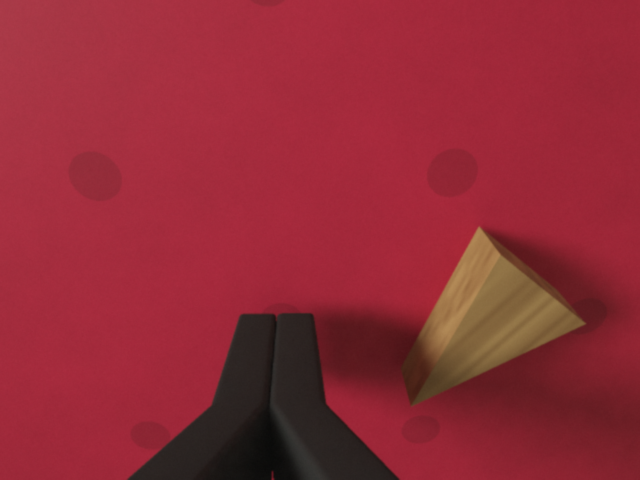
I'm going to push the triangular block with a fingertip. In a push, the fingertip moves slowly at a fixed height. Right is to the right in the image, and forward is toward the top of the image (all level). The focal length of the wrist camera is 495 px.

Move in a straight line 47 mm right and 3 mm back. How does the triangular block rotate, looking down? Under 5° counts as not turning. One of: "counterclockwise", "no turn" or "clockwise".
counterclockwise
